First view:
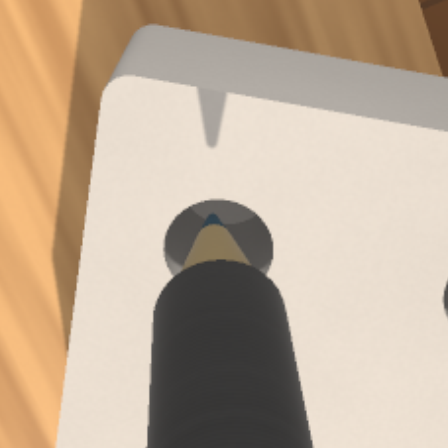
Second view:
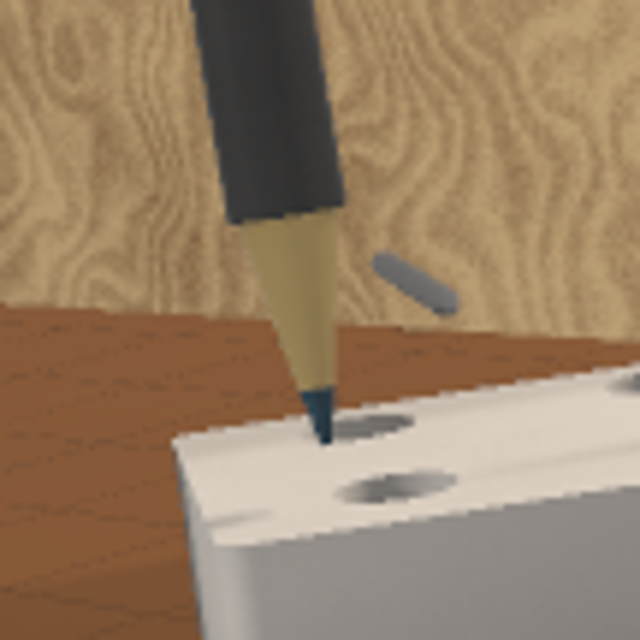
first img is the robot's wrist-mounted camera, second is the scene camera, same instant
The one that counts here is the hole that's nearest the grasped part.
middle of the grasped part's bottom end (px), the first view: (212, 218)
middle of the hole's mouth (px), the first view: (218, 250)
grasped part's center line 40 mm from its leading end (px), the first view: (225, 398)
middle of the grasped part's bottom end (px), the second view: (326, 444)
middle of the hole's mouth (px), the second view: (395, 487)
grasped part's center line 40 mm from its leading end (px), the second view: (265, 85)
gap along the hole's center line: 6.3 mm
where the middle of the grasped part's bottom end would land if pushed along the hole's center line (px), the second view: (333, 500)
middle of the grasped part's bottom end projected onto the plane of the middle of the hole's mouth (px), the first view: (215, 198)
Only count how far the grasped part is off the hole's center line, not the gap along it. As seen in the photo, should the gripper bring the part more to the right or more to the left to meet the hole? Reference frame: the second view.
It should bring it more to the right.
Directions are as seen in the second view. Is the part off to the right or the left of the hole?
It's off to the left.
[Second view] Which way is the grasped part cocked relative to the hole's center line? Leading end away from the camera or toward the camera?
toward
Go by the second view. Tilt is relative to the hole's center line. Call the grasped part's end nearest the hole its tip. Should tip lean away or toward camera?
away
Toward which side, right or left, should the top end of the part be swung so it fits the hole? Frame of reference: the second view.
right
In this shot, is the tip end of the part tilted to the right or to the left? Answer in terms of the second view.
It's tilted to the right.
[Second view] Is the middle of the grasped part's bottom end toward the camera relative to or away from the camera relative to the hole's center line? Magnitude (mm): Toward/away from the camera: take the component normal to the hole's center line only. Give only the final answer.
toward, 2.3 mm
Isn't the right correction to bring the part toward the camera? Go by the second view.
No
